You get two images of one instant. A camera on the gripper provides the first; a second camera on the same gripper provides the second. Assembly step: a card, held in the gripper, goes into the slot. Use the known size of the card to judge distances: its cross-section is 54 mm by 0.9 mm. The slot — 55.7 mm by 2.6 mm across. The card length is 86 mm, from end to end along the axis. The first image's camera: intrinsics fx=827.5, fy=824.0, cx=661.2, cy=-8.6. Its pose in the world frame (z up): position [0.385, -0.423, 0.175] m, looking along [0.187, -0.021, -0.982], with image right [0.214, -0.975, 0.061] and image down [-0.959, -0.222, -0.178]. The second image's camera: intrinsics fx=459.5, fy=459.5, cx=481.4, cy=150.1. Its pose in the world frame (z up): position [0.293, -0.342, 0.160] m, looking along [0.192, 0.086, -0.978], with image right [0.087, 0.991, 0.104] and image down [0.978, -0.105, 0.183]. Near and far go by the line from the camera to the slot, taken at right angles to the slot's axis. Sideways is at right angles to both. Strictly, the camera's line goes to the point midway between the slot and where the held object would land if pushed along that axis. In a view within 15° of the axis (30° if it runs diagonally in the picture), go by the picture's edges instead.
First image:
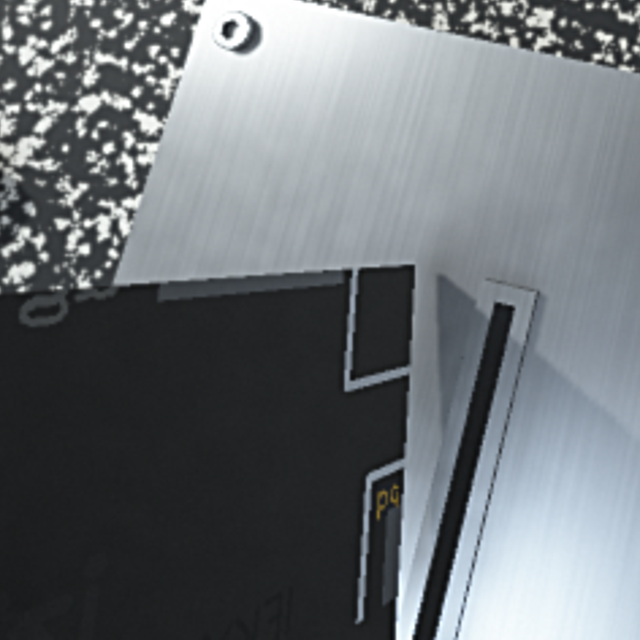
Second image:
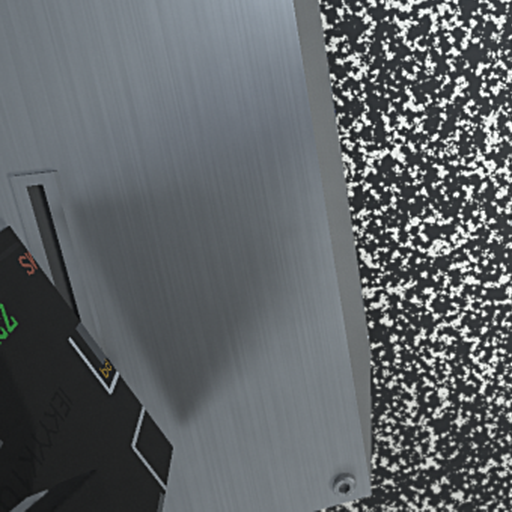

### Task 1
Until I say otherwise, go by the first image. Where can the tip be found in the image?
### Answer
x=399, y=527
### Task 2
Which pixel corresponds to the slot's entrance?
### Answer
x=442, y=562
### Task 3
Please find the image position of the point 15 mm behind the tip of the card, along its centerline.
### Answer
x=301, y=582
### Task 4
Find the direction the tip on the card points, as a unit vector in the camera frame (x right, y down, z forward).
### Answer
[0.30, 0.26, 0.92]
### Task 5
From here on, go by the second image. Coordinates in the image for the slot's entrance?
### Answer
x=74, y=324
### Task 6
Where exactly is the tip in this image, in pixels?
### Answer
x=97, y=347
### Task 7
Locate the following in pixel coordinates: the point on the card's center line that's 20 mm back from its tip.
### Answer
x=61, y=417
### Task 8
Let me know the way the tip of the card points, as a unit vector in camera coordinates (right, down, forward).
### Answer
[-0.46, -0.15, 0.87]
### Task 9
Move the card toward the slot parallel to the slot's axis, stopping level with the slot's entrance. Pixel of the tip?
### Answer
x=107, y=337
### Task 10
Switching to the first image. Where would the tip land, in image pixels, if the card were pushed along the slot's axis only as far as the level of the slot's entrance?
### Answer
x=411, y=513
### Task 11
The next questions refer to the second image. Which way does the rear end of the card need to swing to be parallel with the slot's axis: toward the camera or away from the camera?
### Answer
away
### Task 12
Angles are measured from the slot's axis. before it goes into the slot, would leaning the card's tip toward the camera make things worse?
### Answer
no
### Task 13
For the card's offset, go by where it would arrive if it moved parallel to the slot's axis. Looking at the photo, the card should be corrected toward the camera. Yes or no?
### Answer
No
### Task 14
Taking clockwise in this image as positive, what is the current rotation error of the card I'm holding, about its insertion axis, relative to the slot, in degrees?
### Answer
-15°
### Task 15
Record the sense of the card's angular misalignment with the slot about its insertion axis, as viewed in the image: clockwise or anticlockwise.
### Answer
anticlockwise
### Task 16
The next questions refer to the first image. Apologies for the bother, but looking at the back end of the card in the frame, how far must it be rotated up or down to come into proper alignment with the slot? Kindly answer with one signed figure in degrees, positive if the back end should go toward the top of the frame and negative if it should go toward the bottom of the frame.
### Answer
-4°
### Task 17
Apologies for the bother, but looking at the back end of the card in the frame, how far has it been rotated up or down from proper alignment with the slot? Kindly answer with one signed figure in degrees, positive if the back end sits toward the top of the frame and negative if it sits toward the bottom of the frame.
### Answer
+4°
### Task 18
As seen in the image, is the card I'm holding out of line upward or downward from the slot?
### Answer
upward
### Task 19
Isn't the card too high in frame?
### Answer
Yes
